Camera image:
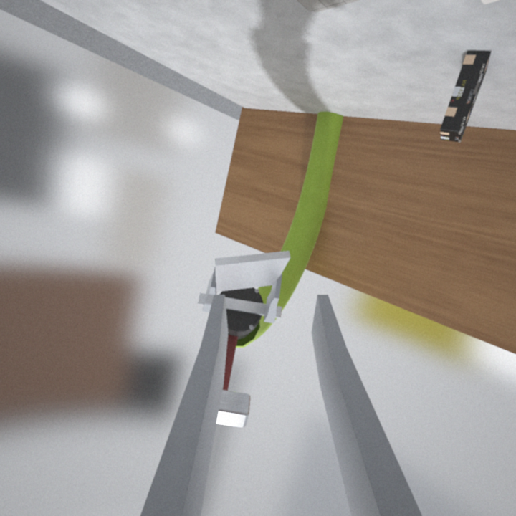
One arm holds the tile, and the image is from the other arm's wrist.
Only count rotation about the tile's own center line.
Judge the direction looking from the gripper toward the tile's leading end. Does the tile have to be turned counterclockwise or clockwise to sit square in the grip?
counterclockwise
